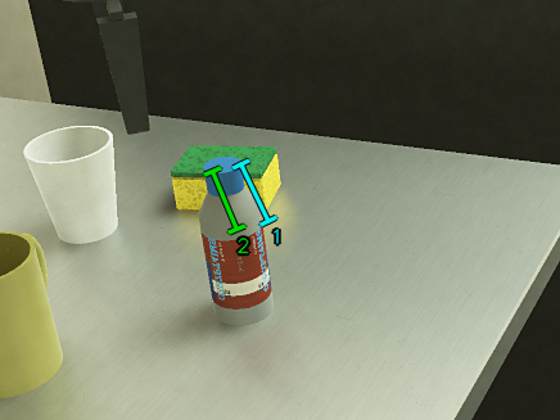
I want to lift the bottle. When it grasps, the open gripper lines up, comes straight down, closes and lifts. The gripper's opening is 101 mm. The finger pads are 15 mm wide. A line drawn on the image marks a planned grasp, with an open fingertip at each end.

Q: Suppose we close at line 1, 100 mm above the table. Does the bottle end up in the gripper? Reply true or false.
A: false
